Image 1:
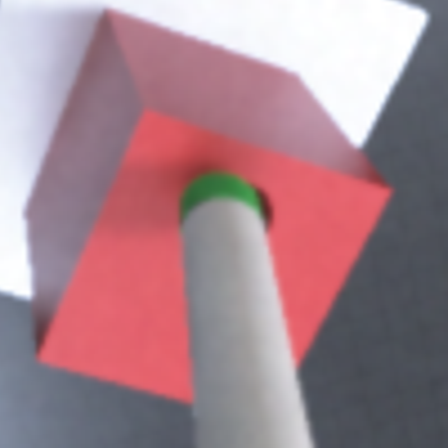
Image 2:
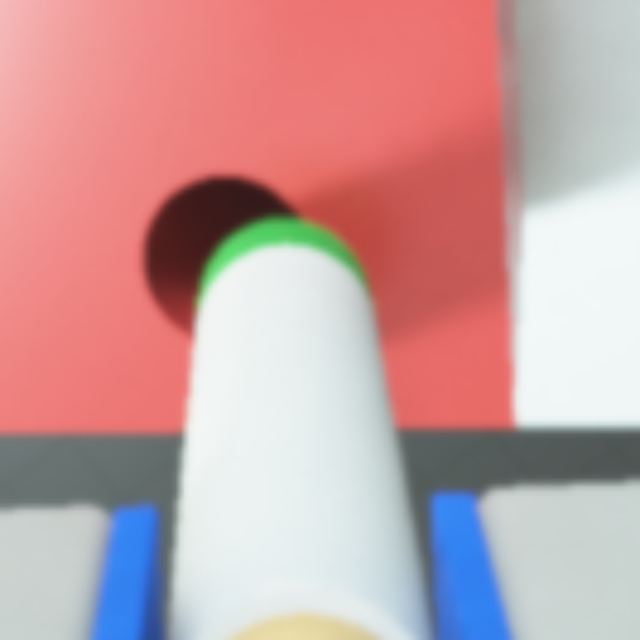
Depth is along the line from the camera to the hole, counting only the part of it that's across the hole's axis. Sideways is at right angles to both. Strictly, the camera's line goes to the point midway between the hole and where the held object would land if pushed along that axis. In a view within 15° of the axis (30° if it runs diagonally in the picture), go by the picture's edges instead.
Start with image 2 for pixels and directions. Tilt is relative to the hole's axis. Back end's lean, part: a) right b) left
a

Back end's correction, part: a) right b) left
b

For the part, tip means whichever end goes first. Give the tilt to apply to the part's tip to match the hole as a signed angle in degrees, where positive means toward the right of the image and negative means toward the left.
+4.7°

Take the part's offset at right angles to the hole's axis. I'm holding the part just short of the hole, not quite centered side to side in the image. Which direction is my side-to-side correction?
Leftward.

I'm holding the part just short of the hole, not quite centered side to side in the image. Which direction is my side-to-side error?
Rightward.

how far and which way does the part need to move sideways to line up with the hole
5.1 mm left

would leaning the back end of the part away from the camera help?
yes

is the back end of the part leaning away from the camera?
no
